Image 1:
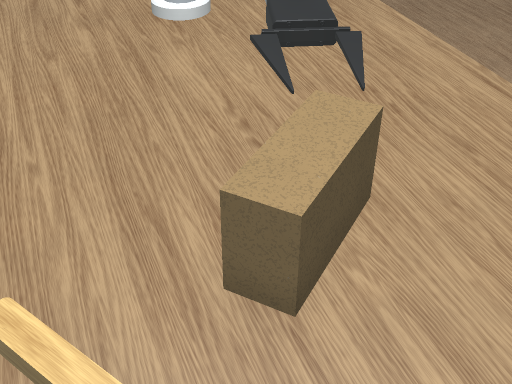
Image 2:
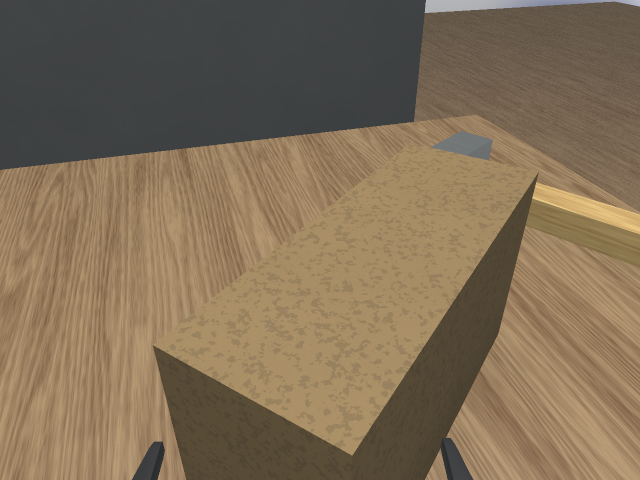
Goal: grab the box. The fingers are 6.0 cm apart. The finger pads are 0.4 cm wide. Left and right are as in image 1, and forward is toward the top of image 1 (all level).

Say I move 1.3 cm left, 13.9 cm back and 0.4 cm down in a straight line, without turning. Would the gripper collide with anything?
Yes.
